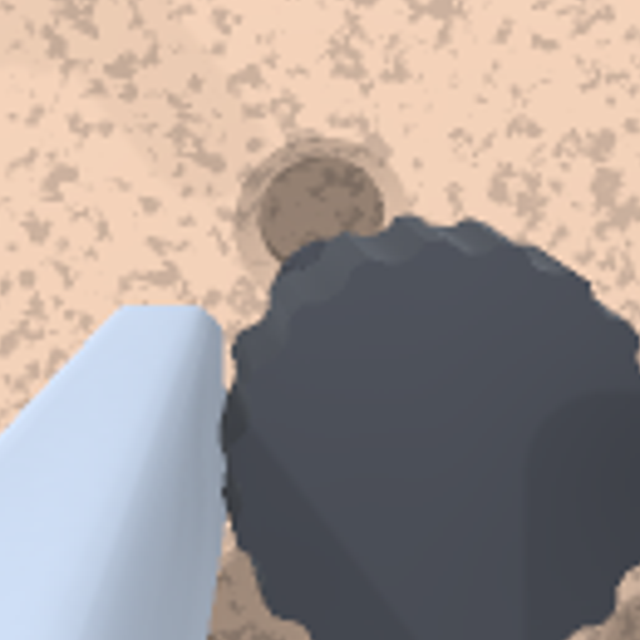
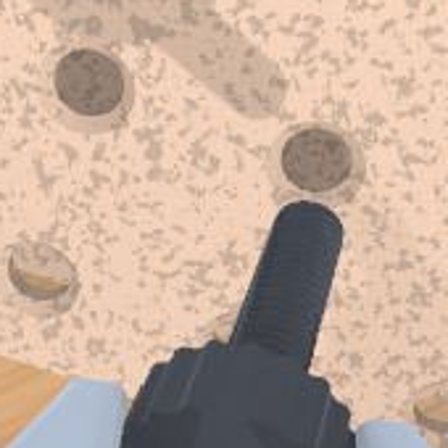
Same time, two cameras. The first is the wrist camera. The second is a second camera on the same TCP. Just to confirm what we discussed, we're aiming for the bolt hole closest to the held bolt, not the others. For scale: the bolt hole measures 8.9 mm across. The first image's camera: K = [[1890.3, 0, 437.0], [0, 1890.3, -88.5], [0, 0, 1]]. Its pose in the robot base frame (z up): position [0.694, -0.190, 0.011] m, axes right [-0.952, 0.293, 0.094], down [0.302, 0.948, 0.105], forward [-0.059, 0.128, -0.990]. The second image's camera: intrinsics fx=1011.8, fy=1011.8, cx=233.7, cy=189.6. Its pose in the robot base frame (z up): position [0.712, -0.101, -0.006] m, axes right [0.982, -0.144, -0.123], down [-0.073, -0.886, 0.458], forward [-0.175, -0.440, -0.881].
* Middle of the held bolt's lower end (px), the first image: x=330, y=300
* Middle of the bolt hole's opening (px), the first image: x=322, y=224
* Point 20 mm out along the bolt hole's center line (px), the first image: x=334, y=314
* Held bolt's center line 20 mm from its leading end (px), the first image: x=386, y=373
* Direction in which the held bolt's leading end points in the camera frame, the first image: [-0.20, 0.01, 0.98]
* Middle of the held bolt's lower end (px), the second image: x=308, y=229
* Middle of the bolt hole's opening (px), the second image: x=315, y=167
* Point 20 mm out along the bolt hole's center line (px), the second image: x=305, y=249
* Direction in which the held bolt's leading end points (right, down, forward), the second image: [0.24, -0.53, 0.81]
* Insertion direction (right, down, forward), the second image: [0.12, -0.46, 0.88]
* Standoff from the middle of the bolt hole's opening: 16.2 mm
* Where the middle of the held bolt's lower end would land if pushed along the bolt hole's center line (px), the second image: x=316, y=164
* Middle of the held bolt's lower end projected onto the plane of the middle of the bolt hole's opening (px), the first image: x=322, y=228
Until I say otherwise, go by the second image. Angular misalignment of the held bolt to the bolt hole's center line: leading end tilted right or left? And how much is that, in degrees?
6° right
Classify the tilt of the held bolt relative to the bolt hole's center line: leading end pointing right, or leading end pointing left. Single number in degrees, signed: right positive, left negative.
6
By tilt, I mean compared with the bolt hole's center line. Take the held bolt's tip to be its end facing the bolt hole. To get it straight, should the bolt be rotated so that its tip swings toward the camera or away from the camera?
Away from the camera
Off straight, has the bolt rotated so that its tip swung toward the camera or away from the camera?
Toward the camera
